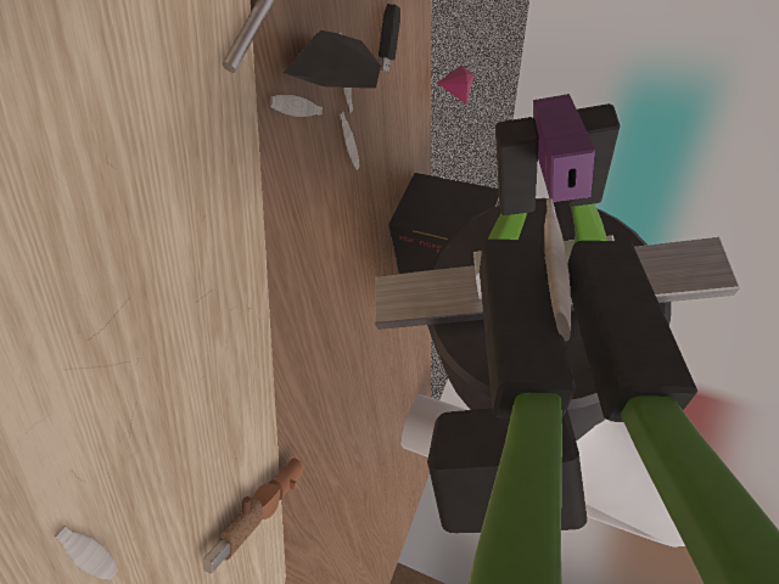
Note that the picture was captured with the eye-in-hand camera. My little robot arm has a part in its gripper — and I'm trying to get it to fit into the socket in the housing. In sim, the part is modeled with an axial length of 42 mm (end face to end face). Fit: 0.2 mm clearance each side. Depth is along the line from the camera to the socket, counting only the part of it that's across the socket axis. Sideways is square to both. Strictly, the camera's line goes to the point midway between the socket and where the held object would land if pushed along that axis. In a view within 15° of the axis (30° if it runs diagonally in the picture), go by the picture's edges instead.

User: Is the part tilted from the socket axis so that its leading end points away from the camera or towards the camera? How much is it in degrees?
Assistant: Away, 19 degrees
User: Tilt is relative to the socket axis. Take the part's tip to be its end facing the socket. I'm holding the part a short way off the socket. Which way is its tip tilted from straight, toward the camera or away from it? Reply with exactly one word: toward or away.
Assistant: away
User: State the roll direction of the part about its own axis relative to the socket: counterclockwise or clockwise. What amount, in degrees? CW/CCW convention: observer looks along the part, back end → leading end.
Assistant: Counterclockwise, 12 degrees
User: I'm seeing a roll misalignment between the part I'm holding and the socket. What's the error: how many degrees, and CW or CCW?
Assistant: 12° CCW
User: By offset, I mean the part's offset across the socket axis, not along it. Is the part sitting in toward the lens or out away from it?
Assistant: out
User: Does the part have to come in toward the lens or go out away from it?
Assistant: in
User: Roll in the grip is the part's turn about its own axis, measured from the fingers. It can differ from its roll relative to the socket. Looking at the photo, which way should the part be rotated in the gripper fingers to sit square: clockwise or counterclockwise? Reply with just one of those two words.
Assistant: clockwise
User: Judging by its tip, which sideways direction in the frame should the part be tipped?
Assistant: Left
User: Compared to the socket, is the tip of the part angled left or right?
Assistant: Right.
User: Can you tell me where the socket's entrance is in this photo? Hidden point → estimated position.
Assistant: (572, 178)
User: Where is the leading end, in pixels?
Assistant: (551, 207)
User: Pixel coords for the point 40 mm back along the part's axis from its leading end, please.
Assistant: (562, 318)
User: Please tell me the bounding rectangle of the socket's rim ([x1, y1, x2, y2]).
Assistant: [567, 168, 576, 187]
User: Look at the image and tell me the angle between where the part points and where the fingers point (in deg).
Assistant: 19 degrees
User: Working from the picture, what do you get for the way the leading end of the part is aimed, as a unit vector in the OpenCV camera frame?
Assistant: [0.23, -0.48, 0.85]
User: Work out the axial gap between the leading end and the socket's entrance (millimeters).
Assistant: 2.5 mm
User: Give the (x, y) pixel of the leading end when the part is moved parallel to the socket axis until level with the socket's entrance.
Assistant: (549, 200)
